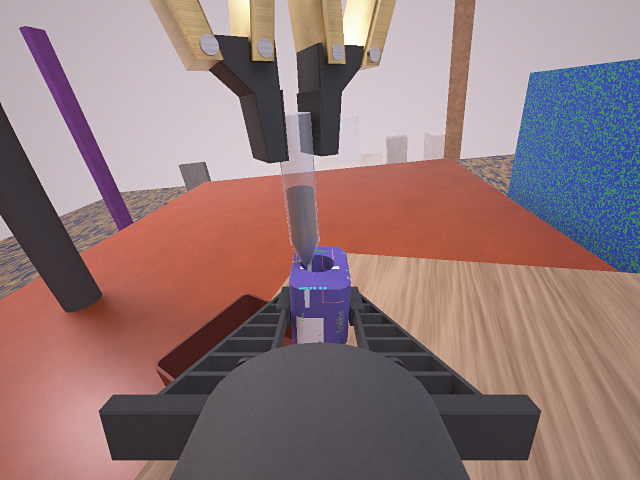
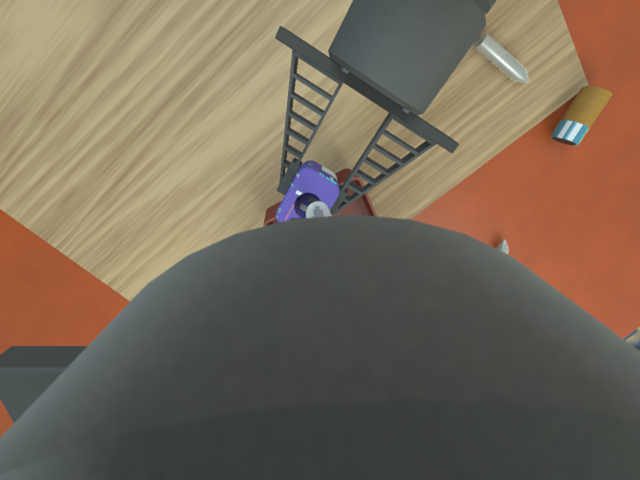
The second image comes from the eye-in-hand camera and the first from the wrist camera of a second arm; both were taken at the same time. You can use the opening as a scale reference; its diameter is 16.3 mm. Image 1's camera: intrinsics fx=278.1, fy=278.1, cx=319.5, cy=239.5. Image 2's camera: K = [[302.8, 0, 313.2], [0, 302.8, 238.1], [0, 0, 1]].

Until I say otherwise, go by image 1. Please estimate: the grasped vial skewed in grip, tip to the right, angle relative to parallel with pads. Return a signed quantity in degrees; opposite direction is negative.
+2.5

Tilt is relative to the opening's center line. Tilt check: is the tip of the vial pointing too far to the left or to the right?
right

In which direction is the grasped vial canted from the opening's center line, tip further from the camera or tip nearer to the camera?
further

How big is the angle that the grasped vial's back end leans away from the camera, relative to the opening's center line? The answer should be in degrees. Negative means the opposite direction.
-3.2
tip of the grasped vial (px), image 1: (307, 264)
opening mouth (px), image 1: (317, 263)
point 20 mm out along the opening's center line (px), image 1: (317, 223)
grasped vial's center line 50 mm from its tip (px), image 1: (296, 154)
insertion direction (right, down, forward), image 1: [0.00, 0.91, 0.42]
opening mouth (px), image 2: (307, 206)
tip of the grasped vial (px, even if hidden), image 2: (316, 207)
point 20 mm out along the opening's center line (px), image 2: (305, 216)
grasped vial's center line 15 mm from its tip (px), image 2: (318, 214)
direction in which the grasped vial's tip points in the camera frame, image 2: [-0.04, -0.35, 0.94]
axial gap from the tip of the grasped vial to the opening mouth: 0.6 mm
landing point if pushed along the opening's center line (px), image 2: (316, 207)
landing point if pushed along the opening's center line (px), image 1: (307, 265)
